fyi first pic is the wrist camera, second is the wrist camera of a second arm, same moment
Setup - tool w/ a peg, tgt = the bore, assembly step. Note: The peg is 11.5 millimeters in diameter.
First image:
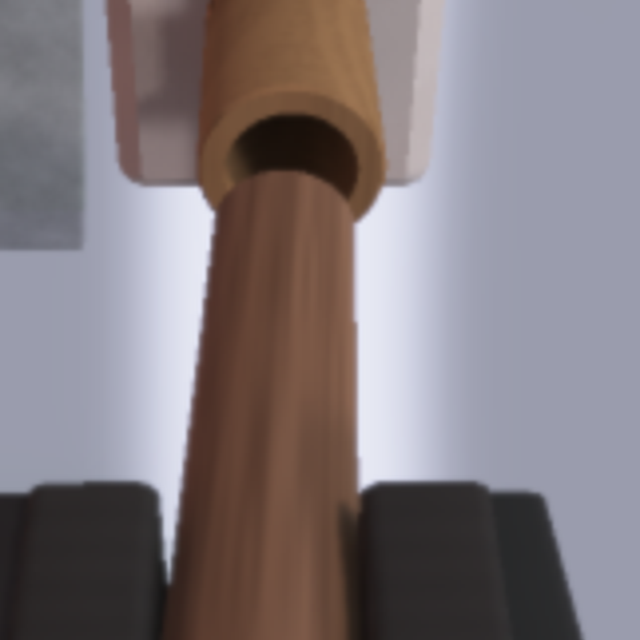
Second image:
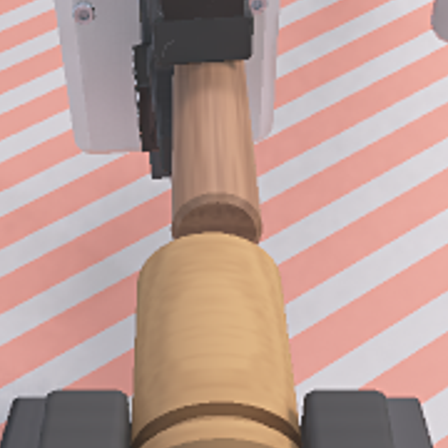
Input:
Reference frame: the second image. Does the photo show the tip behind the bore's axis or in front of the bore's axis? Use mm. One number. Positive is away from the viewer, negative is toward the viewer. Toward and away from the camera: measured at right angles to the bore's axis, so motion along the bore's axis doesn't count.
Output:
+0.8
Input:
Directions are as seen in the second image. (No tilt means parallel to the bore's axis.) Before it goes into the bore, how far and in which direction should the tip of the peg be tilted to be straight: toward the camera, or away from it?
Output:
3° away from the camera
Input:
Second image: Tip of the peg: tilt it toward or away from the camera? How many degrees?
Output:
Away, 3°
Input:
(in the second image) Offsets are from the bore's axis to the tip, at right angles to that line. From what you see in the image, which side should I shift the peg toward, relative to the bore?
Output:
The left
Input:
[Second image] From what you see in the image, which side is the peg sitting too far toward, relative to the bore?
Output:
The right
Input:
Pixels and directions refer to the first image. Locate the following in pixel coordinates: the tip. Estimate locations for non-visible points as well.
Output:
(284, 225)
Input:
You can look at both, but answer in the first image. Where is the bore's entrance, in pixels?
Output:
(291, 171)
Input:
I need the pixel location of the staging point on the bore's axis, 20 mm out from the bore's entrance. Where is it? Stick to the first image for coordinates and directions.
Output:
(296, 316)
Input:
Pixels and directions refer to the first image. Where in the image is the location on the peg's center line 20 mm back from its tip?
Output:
(275, 389)
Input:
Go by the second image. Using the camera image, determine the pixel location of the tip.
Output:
(217, 234)
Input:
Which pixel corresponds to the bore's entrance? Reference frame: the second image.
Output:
(209, 285)
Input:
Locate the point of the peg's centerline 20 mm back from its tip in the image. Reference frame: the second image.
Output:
(212, 146)
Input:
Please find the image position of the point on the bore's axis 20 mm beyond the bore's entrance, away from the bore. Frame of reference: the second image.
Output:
(204, 179)
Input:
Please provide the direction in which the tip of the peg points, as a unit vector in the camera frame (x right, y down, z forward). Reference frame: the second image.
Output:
[0.03, 0.69, -0.72]
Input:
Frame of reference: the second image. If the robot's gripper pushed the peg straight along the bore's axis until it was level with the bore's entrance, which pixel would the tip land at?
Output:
(220, 289)
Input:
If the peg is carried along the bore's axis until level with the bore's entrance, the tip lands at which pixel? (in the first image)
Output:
(282, 159)
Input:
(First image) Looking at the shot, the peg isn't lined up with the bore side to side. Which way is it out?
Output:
Left
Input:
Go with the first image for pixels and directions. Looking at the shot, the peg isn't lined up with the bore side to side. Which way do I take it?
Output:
Right
